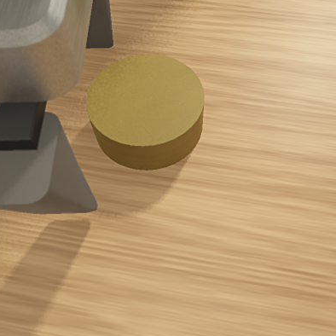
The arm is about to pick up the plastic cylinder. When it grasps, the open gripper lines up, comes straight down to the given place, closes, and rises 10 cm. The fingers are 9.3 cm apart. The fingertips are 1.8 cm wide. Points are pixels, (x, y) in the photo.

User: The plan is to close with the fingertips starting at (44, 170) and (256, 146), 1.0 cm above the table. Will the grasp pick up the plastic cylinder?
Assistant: No
